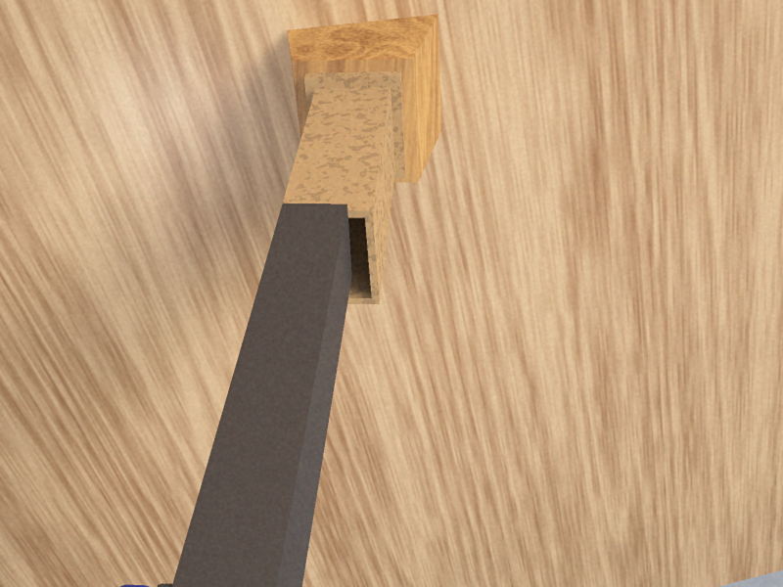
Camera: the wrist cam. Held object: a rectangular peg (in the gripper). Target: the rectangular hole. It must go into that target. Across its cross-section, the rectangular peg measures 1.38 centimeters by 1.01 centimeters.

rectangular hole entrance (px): (331, 259)
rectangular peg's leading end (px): (318, 240)
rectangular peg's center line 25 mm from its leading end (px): (295, 342)
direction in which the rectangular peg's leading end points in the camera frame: [0.06, -0.60, 0.80]
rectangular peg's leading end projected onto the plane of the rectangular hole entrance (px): (318, 240)

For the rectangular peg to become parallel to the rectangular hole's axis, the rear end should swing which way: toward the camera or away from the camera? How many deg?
0°

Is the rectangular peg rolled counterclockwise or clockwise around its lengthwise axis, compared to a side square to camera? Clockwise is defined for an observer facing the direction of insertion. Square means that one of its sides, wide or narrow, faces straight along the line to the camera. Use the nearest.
counterclockwise

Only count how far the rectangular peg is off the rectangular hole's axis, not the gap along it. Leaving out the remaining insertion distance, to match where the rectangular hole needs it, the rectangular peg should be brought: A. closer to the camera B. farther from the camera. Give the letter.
B

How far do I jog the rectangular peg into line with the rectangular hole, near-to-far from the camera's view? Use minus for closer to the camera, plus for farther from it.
+3.1 mm

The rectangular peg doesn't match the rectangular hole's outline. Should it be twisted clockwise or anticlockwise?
anticlockwise

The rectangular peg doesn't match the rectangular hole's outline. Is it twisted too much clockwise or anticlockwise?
clockwise
